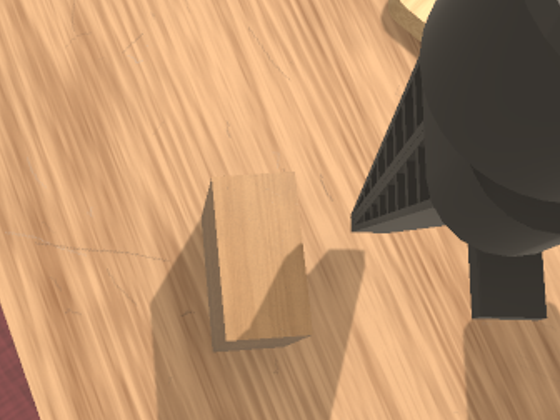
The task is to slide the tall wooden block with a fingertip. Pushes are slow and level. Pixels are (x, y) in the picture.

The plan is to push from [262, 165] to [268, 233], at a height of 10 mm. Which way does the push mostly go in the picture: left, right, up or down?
down

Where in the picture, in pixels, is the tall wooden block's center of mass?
[250, 269]

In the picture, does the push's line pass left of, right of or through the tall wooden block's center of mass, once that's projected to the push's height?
Right of it

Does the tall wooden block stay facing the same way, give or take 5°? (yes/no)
no
